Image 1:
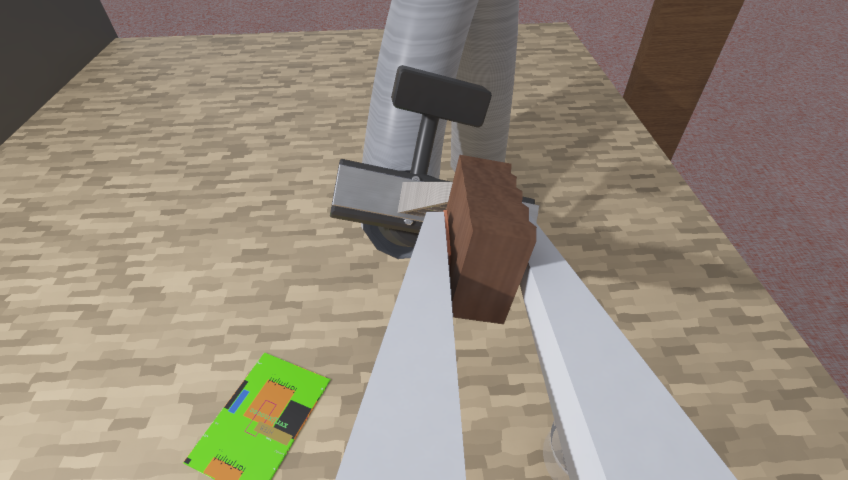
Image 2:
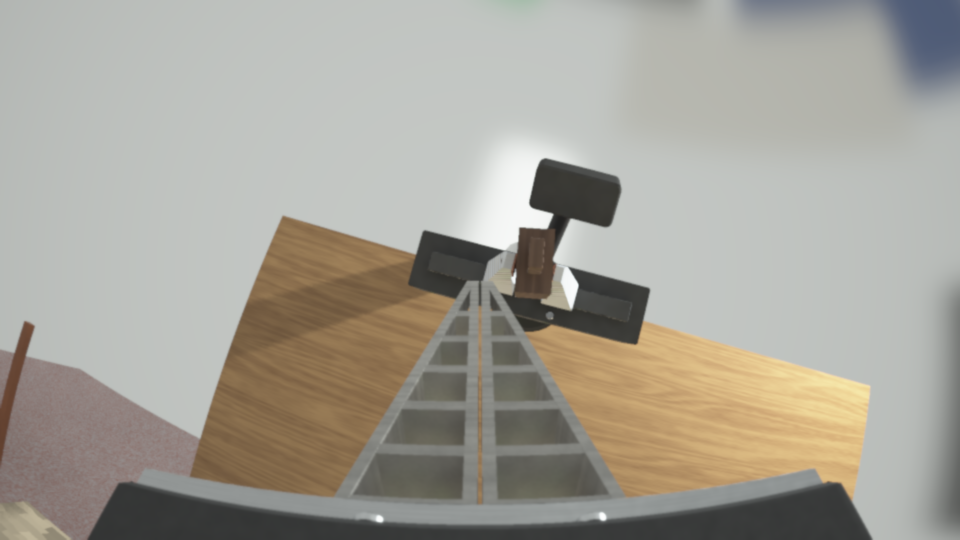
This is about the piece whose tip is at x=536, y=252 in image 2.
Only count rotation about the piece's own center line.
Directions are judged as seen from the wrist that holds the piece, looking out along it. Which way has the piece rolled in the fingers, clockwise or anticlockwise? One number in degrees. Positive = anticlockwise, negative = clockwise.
-11

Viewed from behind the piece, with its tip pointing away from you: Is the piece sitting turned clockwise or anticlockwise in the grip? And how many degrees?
clockwise, 11°

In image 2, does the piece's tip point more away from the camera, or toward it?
toward

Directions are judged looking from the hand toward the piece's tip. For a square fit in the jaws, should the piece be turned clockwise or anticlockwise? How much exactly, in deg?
anticlockwise, 11°
